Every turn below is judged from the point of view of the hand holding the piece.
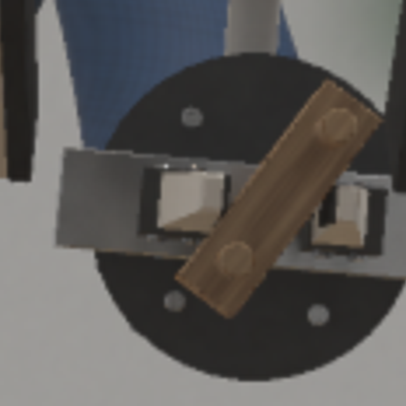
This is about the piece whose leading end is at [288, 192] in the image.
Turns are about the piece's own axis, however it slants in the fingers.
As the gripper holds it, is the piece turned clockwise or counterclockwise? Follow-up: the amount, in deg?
32° counterclockwise
